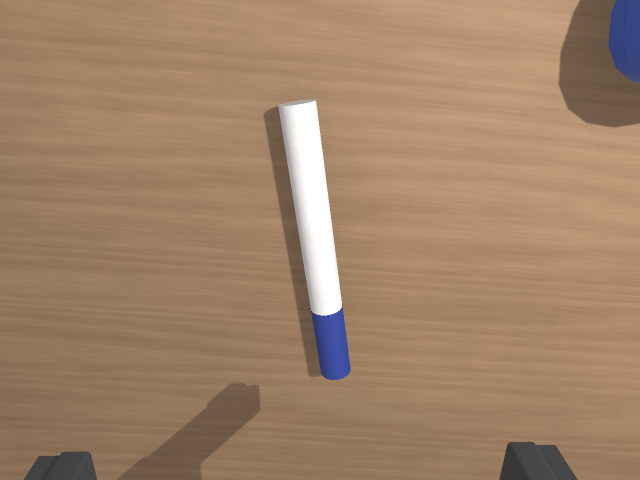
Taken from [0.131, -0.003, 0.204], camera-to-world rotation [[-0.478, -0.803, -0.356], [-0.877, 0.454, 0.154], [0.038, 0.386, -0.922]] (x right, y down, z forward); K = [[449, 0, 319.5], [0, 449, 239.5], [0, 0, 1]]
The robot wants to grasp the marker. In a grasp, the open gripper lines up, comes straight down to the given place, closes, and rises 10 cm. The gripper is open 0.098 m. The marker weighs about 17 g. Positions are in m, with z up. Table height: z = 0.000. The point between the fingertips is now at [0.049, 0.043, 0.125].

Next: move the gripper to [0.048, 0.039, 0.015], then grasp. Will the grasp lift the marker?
No

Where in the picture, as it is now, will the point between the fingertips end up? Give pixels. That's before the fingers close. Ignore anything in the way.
[311, 265]

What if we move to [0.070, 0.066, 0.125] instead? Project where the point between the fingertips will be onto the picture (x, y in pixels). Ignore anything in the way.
[172, 449]

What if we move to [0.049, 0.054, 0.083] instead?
[273, 374]

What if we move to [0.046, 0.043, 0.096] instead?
[307, 393]

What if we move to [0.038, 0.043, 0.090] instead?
[318, 398]
